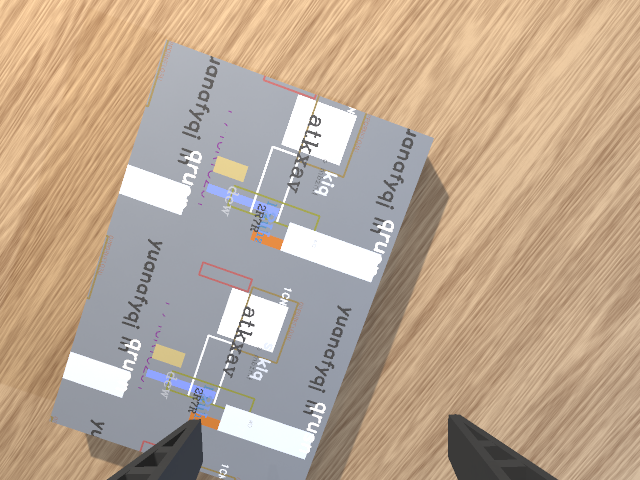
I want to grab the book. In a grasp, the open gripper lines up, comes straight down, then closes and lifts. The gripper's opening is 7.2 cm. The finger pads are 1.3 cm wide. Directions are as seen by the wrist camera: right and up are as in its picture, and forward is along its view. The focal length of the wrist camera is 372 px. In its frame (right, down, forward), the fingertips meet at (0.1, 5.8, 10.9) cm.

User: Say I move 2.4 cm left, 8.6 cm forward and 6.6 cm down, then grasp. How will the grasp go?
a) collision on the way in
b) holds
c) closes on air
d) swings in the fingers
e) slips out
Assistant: a

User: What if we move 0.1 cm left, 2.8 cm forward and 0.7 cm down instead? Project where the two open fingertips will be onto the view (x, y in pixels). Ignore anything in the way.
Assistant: (224, 419) and (420, 415)

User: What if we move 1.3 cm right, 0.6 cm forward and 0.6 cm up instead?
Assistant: (248, 409) and (482, 405)

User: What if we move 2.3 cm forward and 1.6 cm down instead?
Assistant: (222, 450) and (425, 446)

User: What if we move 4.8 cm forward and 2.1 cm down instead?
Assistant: (238, 428) and (408, 425)

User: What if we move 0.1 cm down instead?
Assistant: (202, 443) and (448, 438)

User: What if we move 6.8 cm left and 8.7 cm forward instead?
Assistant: (123, 351) and (260, 349)

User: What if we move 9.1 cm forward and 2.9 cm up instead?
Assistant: (255, 294) and (389, 291)
